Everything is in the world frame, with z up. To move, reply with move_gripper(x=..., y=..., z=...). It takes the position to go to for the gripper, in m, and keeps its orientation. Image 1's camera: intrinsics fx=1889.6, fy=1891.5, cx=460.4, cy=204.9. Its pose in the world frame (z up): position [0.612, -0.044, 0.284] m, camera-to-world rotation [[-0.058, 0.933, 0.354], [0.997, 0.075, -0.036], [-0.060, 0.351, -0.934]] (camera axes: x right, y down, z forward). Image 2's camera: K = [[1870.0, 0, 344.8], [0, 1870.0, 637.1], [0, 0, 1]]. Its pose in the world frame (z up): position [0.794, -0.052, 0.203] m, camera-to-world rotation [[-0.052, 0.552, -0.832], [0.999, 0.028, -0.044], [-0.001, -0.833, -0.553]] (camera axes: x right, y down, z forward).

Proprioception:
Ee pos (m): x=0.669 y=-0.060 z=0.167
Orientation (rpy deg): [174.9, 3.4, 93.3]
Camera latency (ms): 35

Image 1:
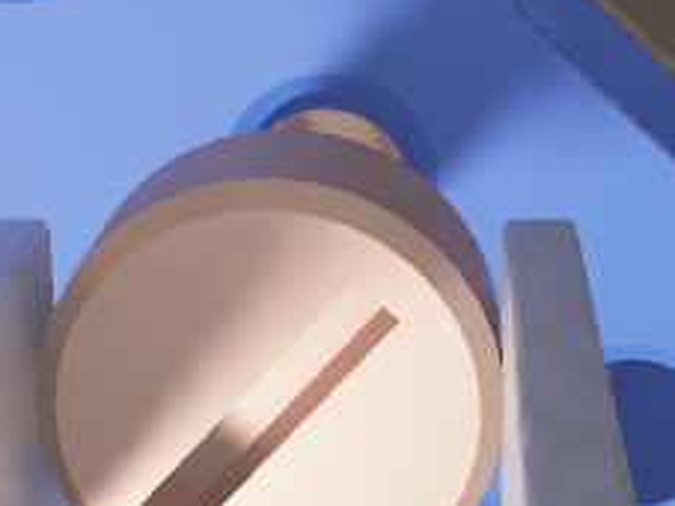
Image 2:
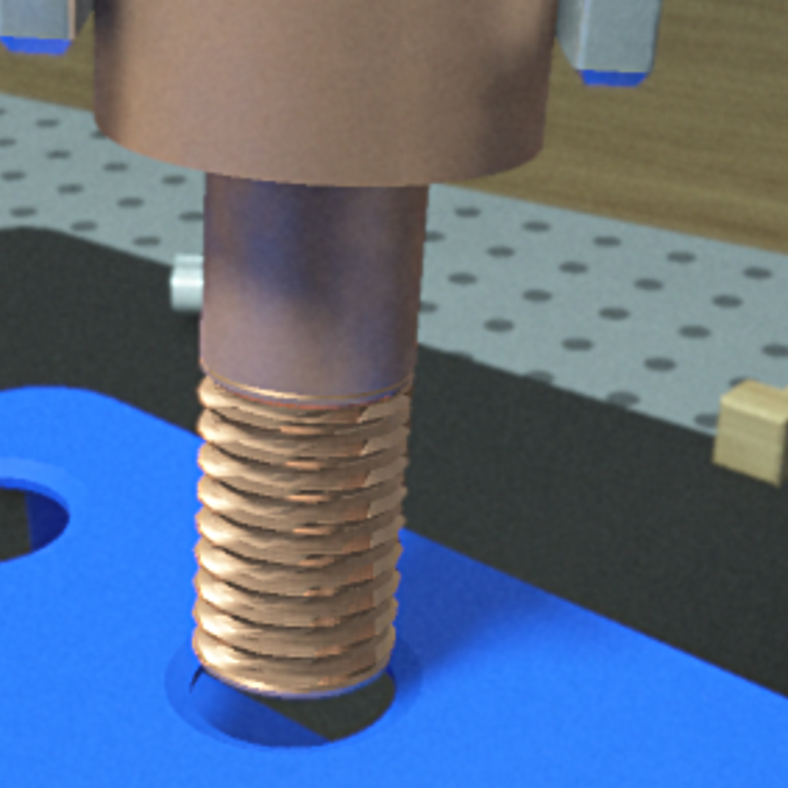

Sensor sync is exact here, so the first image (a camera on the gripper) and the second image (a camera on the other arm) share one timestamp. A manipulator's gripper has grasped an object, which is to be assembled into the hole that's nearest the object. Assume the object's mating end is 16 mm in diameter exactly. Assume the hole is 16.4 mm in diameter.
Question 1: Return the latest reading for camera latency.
35 ms

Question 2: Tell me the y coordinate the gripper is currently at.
-0.060
